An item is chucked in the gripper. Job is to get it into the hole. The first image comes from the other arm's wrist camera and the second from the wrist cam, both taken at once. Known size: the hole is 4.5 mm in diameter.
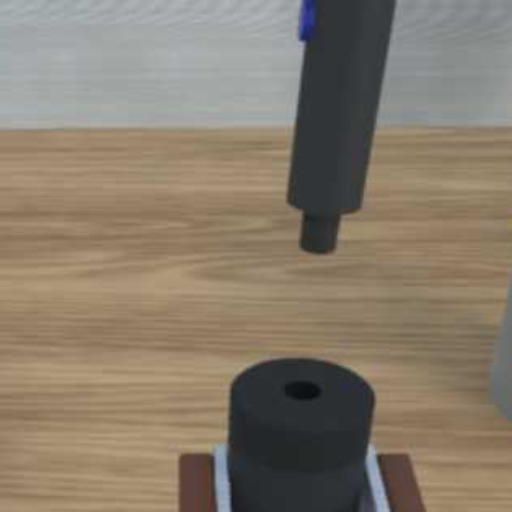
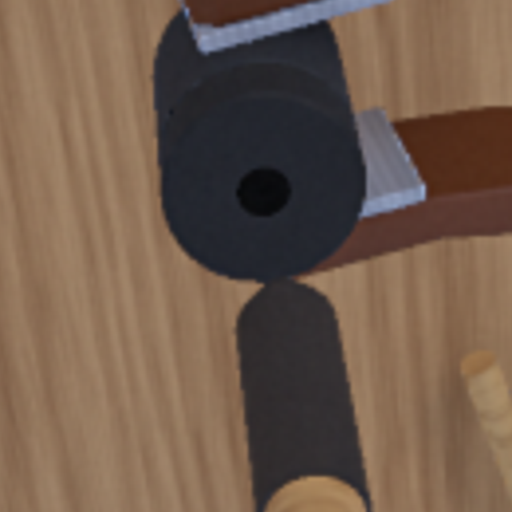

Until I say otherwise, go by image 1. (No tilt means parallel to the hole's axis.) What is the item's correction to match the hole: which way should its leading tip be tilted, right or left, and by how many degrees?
Right, 2 degrees
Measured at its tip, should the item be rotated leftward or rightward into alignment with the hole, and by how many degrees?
Rightward, 2°
